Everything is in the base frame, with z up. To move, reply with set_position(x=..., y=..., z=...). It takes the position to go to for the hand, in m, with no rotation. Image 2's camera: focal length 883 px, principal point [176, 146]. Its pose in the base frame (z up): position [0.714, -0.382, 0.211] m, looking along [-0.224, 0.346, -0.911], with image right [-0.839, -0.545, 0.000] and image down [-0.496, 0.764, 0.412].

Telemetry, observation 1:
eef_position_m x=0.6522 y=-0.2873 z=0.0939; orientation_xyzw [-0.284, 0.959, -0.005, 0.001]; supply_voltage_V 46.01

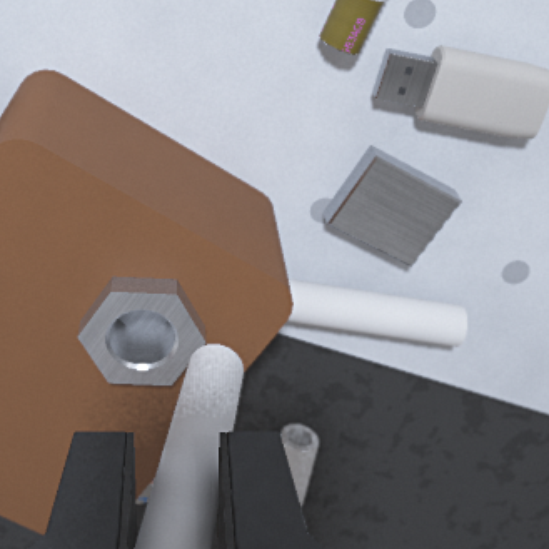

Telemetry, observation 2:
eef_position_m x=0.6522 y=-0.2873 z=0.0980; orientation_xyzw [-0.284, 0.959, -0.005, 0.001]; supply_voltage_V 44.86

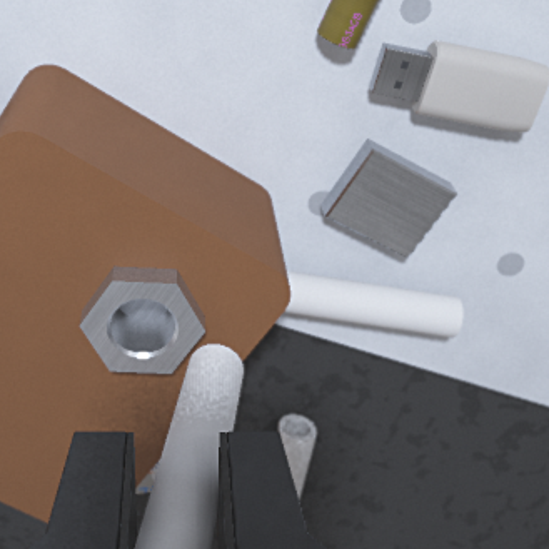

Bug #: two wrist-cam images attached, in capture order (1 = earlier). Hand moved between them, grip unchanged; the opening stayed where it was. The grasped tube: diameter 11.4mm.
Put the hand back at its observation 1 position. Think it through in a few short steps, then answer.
Now at x=0.6522 y=-0.2873 z=0.0980
Move by x=0.0000 y=0.0000 z=-0.0041
x: 0.6522 + 0.0000 = 0.6522
y: -0.2873 + 0.0000 = -0.2873
z: 0.0980 - 0.0041 = 0.0939
So: set_position(x=0.6522, y=-0.2873, z=0.0939)
